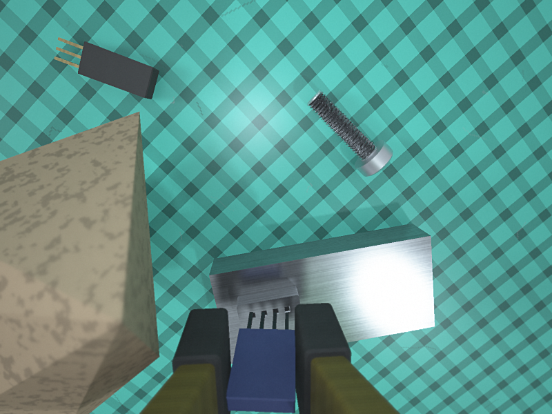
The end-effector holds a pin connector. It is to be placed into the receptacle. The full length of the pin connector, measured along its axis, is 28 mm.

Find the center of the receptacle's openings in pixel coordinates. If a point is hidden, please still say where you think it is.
[269, 312]
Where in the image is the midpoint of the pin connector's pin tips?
[269, 313]
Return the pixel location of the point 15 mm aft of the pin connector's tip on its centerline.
[265, 356]
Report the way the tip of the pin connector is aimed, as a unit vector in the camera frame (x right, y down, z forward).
[0.05, -0.42, 0.90]
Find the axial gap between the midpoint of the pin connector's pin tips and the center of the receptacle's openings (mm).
1.9
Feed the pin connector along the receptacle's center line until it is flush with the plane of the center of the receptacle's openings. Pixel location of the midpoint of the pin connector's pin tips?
[268, 310]
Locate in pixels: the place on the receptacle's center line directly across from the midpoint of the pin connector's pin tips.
[270, 316]
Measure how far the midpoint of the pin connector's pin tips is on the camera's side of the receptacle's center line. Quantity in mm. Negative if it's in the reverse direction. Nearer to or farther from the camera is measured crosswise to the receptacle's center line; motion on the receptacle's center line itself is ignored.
0.9
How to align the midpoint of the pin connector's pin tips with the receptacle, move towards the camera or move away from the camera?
Away
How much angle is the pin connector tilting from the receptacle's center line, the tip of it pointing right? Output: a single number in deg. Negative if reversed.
7
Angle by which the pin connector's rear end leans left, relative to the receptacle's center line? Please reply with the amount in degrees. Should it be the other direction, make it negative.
7
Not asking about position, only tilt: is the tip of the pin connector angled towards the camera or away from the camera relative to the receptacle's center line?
Towards
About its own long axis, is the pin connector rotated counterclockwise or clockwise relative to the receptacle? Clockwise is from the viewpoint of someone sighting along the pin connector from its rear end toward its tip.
Clockwise
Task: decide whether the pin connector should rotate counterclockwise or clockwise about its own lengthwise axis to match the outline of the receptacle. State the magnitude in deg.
8 deg counterclockwise
